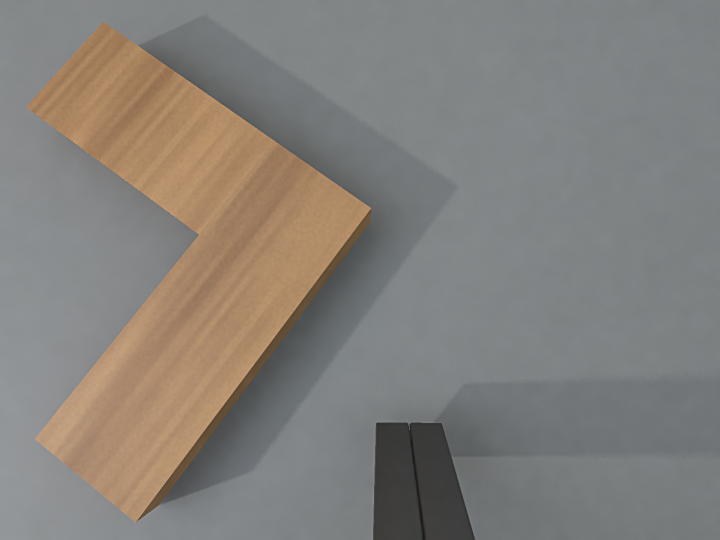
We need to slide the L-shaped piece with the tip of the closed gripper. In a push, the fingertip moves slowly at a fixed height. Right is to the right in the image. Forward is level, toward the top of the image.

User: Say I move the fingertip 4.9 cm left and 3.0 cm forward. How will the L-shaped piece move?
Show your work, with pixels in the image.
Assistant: The push goes from [407, 447] to [182, 303].
In the image, it goes mostly left.
The center of mass is at [193, 245].
The push's line passes below the center of mass.
Pushing left, below the center of mass, turns it clockwise.
Answer: It slides, and turns clockwise by about 15° (seen from above).

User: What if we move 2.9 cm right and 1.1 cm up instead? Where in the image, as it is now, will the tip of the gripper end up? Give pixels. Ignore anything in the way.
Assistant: [569, 458]

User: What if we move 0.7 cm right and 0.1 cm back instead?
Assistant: [440, 450]
